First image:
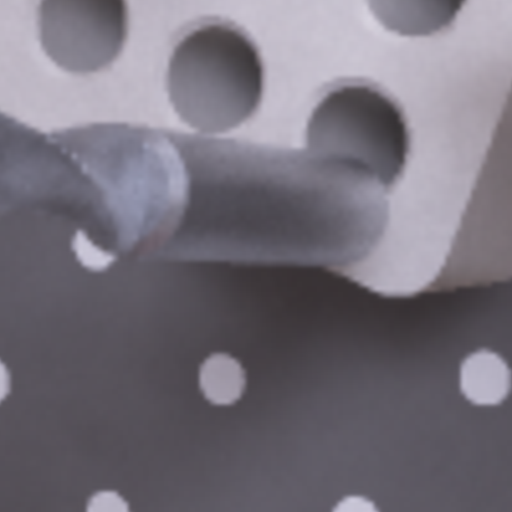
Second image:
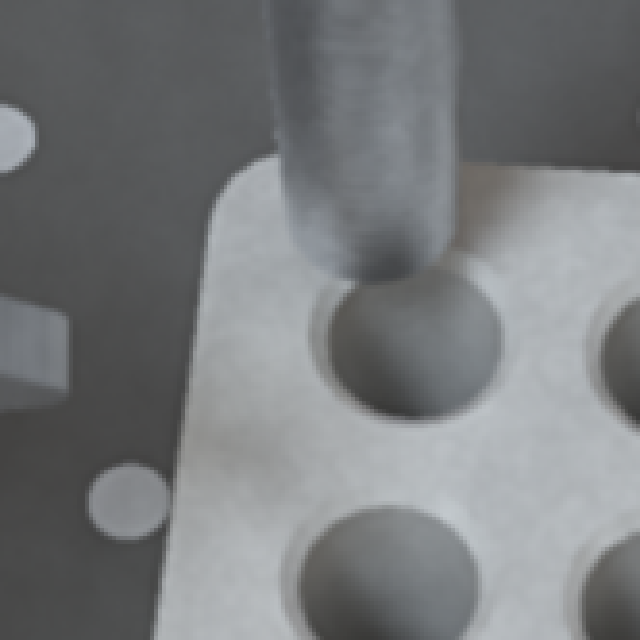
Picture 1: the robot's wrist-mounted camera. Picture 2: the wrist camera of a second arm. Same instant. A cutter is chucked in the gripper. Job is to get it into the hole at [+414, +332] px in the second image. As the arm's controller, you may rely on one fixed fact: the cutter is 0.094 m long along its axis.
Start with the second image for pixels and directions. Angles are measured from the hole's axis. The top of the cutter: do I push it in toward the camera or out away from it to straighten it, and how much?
Out away from the camera, 3 degrees
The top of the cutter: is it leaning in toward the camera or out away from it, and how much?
In toward the camera, 3 degrees
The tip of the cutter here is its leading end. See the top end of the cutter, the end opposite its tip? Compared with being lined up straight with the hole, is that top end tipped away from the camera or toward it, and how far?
Toward the camera, 3 degrees.
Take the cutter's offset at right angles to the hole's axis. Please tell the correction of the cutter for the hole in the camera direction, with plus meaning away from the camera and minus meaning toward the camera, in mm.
-6.2 mm
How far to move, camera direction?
6.2 mm toward the camera.
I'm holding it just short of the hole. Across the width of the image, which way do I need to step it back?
To the right.
